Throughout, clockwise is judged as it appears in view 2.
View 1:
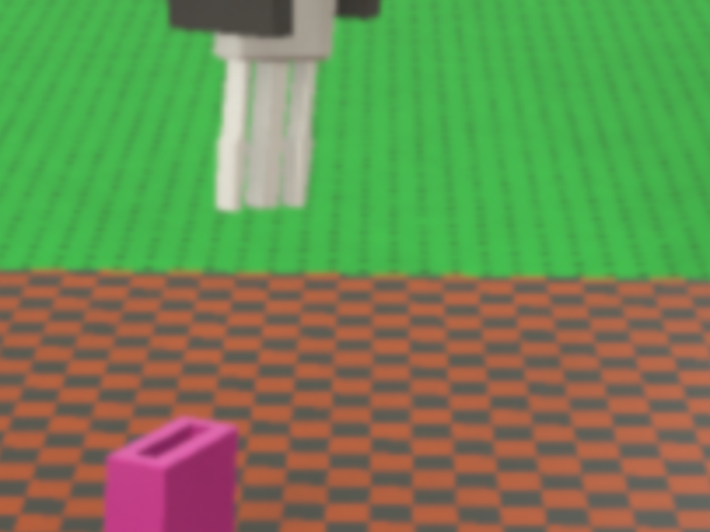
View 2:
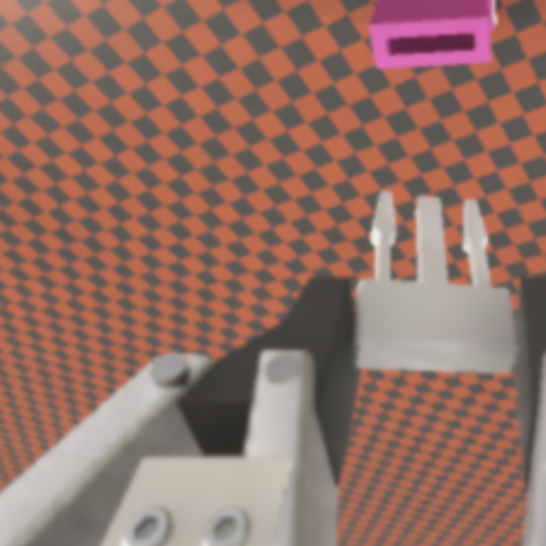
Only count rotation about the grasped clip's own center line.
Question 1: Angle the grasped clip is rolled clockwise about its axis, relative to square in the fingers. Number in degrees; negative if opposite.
+11.0
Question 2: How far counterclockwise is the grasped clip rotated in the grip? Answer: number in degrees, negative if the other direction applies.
-11.0
